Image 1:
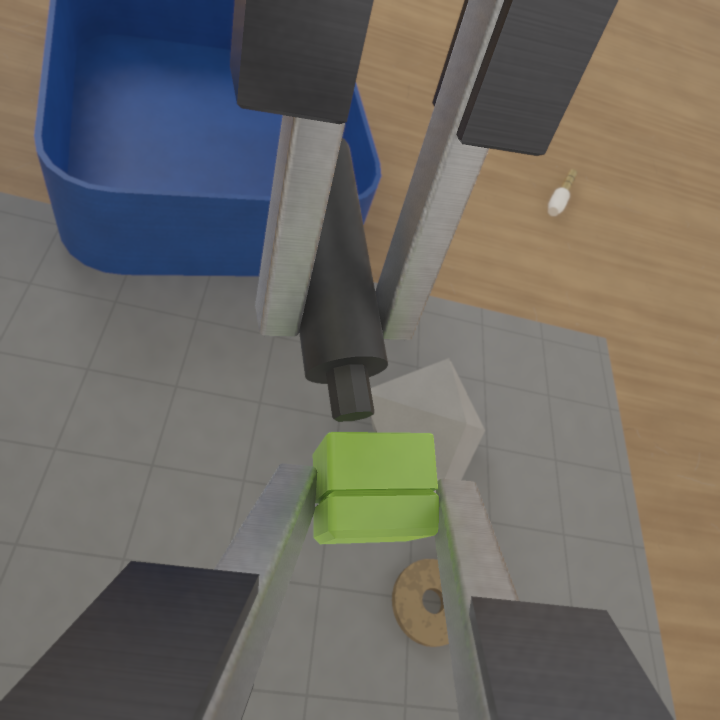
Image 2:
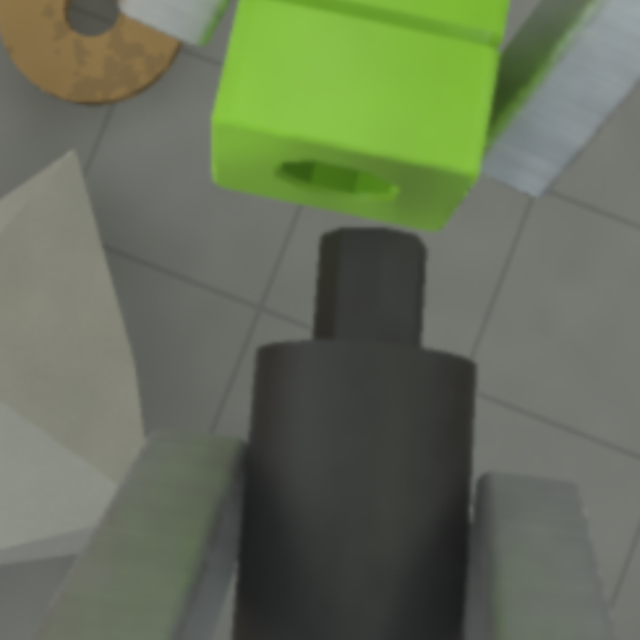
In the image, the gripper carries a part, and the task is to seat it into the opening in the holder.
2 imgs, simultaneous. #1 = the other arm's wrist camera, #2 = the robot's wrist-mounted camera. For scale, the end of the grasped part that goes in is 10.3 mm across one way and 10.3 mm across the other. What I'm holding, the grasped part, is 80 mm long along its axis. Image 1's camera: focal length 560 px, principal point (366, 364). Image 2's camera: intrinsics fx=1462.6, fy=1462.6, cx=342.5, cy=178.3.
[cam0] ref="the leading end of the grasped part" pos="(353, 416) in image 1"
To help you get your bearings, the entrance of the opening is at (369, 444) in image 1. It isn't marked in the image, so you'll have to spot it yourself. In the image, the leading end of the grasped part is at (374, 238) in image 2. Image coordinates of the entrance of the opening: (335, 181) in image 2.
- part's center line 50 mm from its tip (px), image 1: (327, 245)
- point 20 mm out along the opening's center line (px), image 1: (366, 372)
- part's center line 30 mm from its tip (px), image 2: (354, 540)
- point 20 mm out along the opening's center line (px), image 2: (297, 367)
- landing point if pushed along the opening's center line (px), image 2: (385, 181)
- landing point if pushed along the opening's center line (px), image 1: (354, 440)

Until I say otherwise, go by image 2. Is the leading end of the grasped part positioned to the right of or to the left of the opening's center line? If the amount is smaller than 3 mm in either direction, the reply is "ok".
right

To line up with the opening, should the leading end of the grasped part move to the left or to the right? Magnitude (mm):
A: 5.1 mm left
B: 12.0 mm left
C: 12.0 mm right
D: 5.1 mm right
A

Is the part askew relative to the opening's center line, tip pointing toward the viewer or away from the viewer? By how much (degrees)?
away, 1 degree

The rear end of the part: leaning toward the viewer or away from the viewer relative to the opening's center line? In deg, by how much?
toward, 1 degree

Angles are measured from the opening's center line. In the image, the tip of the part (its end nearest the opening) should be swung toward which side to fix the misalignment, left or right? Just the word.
right

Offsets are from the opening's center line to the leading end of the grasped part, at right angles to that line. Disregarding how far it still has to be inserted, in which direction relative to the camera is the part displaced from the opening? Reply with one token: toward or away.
toward

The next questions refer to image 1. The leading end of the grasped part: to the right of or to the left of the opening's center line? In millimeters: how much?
left, 3.8 mm
